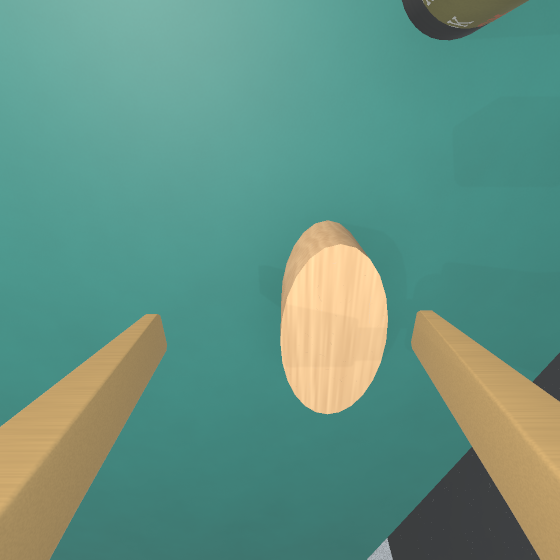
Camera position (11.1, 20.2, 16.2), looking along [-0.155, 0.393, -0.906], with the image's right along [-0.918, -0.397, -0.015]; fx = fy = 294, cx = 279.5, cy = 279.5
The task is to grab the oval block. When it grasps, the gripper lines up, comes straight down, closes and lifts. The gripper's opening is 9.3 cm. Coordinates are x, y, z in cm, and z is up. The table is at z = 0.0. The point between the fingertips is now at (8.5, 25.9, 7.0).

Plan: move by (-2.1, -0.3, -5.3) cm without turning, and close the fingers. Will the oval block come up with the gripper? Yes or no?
Yes

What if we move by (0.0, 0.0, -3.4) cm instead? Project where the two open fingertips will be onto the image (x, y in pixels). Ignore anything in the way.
(190, 289) and (385, 286)
